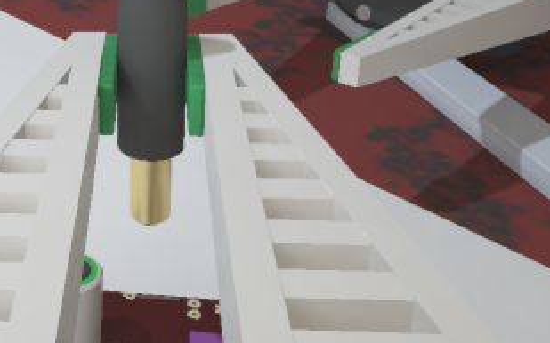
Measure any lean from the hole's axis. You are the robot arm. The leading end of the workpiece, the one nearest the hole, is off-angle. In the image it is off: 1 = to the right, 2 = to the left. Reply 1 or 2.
1
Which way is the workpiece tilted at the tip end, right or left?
Right
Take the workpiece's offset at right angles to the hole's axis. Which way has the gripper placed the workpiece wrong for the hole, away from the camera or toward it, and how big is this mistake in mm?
Toward the camera, 1.7 mm.
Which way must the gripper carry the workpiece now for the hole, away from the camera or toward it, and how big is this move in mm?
Away from the camera, 1.7 mm.
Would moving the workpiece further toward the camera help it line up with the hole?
No
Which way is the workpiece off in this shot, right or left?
It's off to the right.
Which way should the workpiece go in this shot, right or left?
It should go left.
